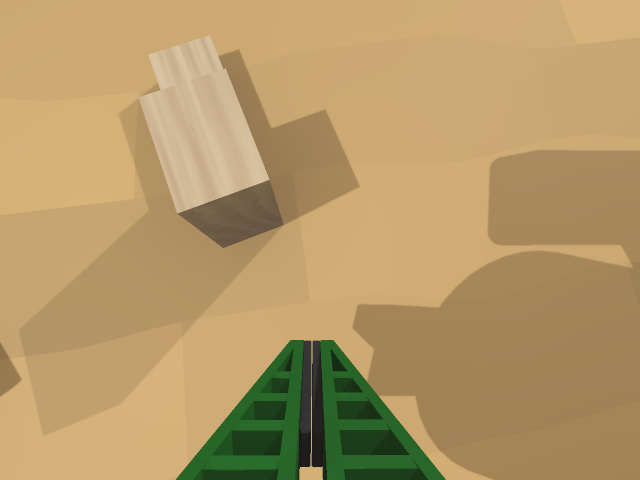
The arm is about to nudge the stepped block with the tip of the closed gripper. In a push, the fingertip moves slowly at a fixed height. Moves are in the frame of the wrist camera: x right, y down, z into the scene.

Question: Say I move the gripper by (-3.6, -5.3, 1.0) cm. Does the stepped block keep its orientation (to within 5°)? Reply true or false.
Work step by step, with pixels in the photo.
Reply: The push goes from (311, 353) to (197, 171).
In the photo, it goes mostly up.
The center of mass is at (217, 151). Projected to the push's height, it's at (204, 129).
The push's line passes left of the center of mass.
Pushing up, left of the center of mass, turns it clockwise.
Answer: false

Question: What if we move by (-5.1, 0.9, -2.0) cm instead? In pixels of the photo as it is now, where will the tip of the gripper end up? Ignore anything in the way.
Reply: (85, 420)

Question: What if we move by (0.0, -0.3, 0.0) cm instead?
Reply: (311, 342)

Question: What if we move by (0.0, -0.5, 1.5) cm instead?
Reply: (312, 322)

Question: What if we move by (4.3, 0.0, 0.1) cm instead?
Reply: (464, 353)

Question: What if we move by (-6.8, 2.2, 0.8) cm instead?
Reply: (89, 418)

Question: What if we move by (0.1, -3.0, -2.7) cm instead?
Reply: (311, 247)

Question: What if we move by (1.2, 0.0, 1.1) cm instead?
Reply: (351, 342)

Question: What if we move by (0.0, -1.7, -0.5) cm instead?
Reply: (311, 294)
